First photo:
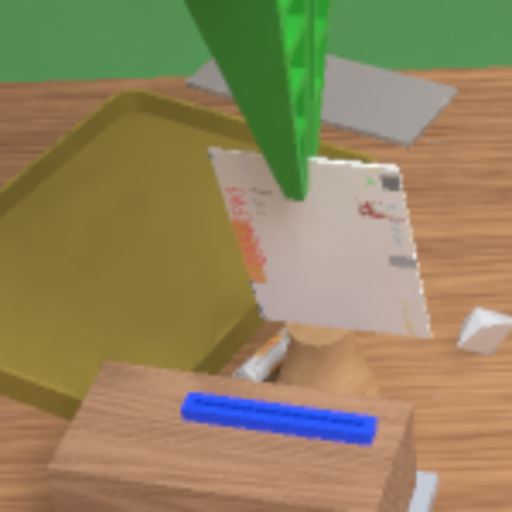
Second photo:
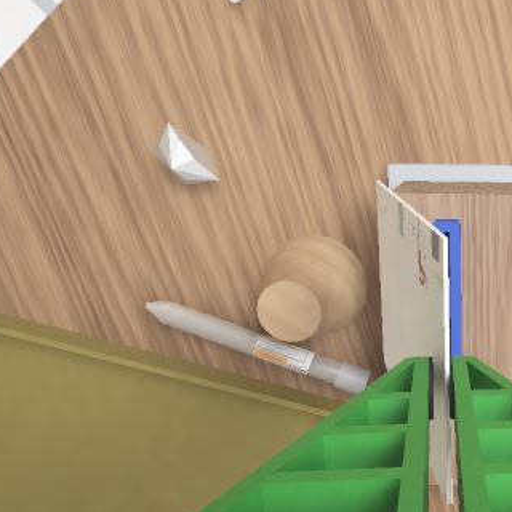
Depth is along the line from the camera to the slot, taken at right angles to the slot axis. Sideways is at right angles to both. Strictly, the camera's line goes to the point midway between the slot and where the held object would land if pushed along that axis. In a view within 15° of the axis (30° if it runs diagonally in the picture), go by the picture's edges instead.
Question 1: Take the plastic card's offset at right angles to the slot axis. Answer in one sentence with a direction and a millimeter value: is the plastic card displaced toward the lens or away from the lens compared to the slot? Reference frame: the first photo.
It is displaced 10 mm away from the lens.
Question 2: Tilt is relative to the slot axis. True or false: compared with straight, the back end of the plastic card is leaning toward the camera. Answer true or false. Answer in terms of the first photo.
true
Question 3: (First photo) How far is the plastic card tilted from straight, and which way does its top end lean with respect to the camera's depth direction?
16 degrees, top end toward the camera
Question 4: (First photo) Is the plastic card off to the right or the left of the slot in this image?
The right
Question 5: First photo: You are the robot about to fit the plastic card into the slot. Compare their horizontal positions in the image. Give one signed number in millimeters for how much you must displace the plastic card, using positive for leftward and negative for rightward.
+23 mm
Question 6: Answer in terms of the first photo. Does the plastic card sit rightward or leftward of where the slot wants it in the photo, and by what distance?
Rightward, 23 mm
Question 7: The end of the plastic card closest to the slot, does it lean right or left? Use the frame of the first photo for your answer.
It leans right.
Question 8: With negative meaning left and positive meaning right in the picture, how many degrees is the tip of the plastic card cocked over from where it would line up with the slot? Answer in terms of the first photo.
6°
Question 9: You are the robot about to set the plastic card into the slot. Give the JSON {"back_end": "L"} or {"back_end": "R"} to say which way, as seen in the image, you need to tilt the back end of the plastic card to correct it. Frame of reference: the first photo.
{"back_end": "R"}
